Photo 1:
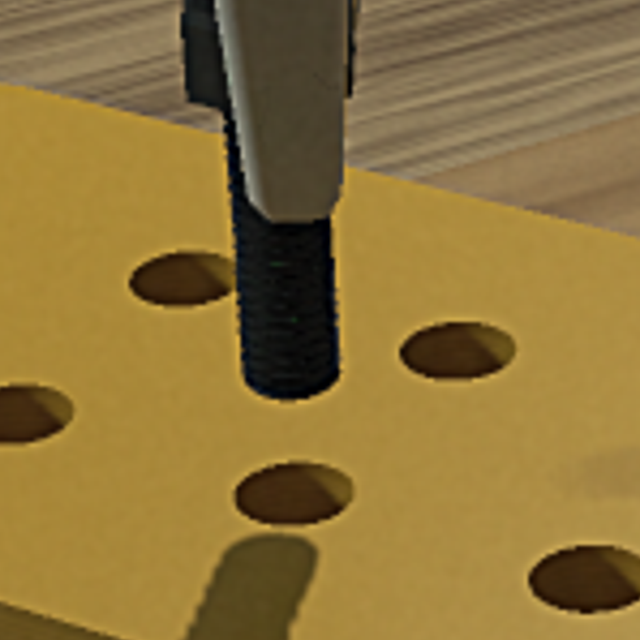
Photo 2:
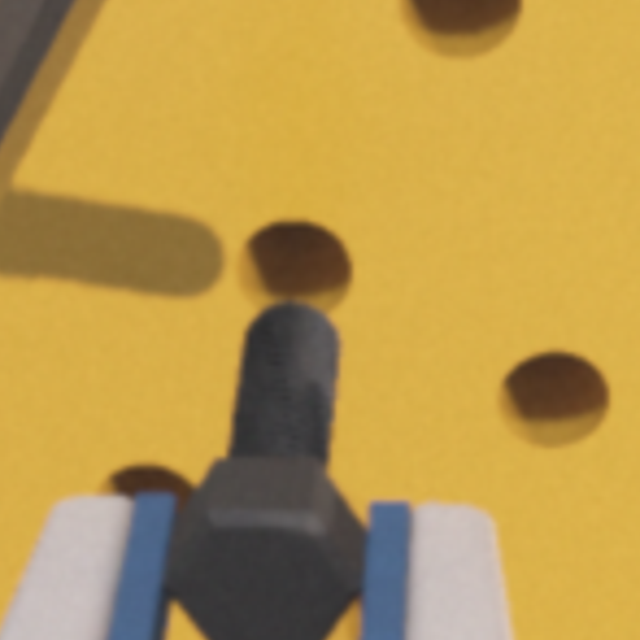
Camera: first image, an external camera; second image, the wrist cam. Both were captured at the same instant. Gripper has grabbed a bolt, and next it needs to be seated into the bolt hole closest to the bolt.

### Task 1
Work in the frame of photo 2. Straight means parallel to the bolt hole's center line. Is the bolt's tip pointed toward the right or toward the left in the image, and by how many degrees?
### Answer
Toward the right, 2.0°
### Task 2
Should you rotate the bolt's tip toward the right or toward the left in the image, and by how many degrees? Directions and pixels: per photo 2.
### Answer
Toward the left, 2.0°
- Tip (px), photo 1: (292, 376)
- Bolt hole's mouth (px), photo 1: (294, 494)
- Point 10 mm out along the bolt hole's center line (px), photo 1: (284, 349)
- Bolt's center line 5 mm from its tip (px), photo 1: (287, 303)
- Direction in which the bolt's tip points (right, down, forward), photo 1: [0.06, 0.80, 0.60]
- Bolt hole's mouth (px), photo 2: (294, 271)
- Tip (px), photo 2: (292, 342)
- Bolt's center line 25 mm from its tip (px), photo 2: (263, 583)
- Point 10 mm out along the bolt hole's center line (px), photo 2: (290, 352)
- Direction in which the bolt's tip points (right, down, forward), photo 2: [0.02, -0.60, 0.80]
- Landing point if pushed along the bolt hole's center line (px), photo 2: (295, 276)
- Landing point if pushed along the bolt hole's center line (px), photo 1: (300, 493)
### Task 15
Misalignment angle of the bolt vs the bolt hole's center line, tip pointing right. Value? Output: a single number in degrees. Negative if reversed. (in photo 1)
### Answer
0.0
